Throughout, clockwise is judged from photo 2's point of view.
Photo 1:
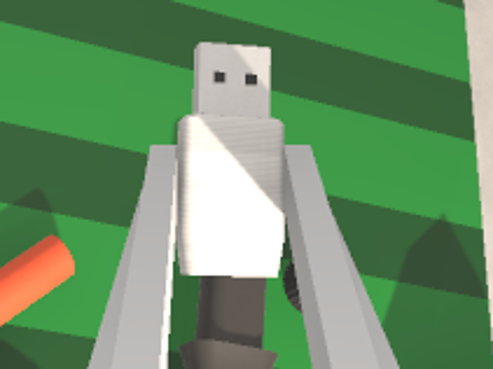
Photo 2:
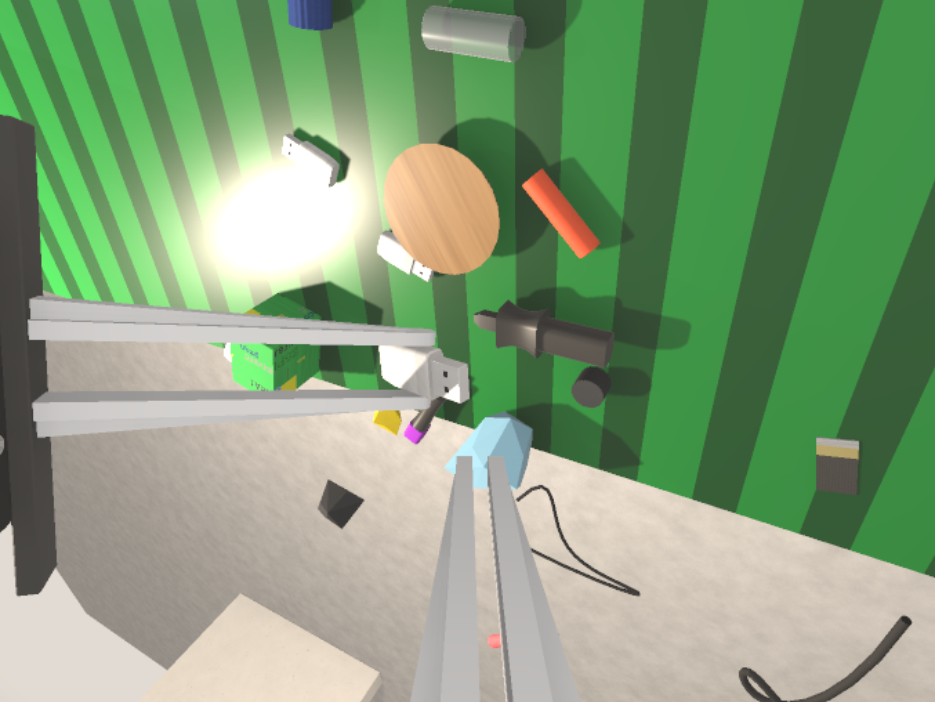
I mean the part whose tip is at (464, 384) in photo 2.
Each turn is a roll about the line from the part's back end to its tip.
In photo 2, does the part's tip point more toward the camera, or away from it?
Toward
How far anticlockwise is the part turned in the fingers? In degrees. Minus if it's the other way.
+12.8
